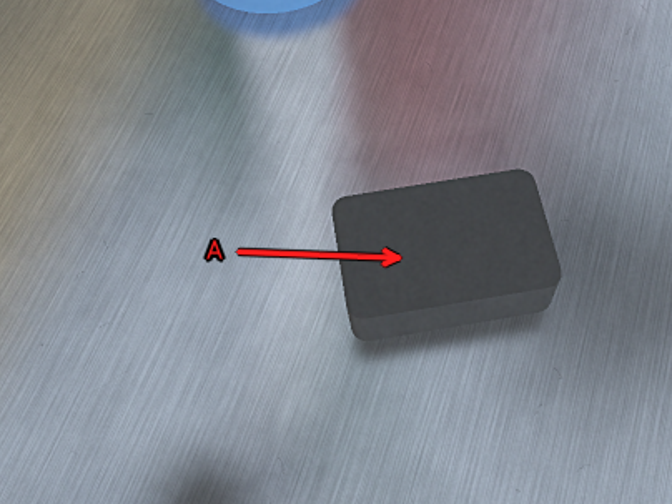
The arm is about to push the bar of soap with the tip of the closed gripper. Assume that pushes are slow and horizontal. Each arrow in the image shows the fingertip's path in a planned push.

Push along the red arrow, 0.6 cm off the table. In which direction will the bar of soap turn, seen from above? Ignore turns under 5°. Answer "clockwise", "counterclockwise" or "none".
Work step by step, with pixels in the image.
The push goes from (239, 251) to (397, 257).
In the image, it goes mostly right.
The center of mass is at (443, 254). Projected to the push's height, it's at (442, 261).
The push's line passes through the center of mass.
Pushing right, through the center of mass, slides it with almost no turn.
Answer: none
